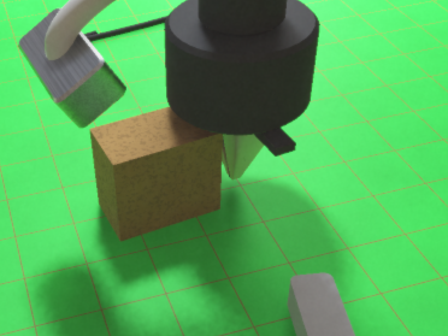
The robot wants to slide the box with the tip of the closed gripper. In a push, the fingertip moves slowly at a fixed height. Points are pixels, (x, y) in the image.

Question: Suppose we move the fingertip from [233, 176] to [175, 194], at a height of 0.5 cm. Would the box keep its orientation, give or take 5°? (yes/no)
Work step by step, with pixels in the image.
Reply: In the image, it goes mostly left.
The center of mass is at [157, 170]. Projected to the push's height, it's at [158, 200].
The push's line passes through the center of mass.
Pushing left, through the center of mass, slides it with almost no turn.
Answer: yes
